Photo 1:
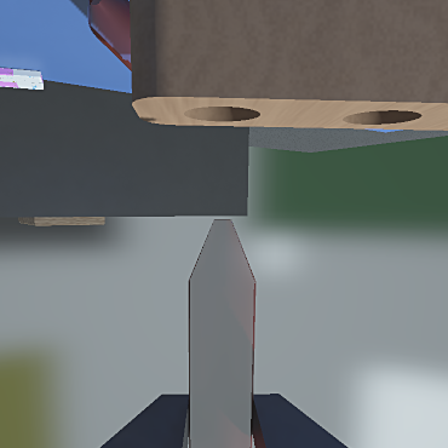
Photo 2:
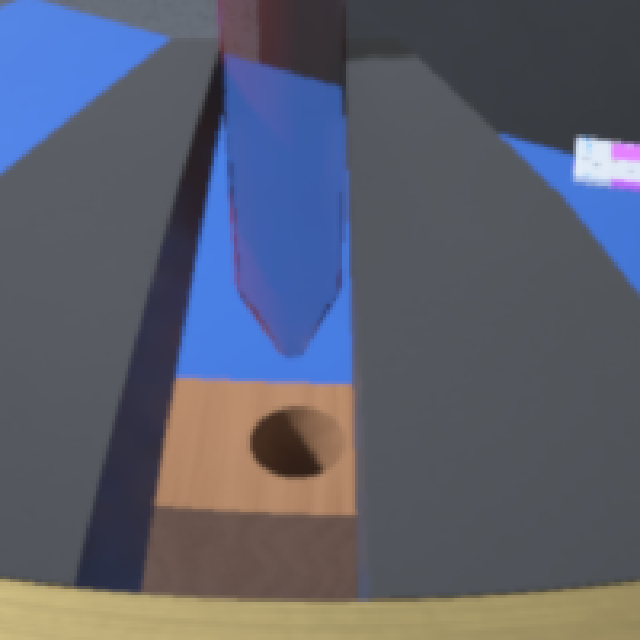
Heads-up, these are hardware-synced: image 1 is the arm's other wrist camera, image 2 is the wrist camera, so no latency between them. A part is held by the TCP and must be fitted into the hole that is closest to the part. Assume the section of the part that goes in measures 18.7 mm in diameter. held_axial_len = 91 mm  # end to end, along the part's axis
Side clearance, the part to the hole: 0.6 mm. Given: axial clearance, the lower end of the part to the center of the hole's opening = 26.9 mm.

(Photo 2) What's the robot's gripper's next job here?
It's lined up and straight, so push it straight in.
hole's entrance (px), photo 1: x=222, y=114
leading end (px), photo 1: x=222, y=219
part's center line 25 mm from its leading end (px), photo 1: x=221, y=309
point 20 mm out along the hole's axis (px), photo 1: x=221, y=193
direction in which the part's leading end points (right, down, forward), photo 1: [0.01, -0.98, -0.18]
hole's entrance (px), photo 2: x=297, y=441
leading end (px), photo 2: x=291, y=349
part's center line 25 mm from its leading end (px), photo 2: x=288, y=243
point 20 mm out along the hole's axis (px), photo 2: x=294, y=375
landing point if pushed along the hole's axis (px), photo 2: x=295, y=441
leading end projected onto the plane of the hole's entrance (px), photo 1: x=223, y=114
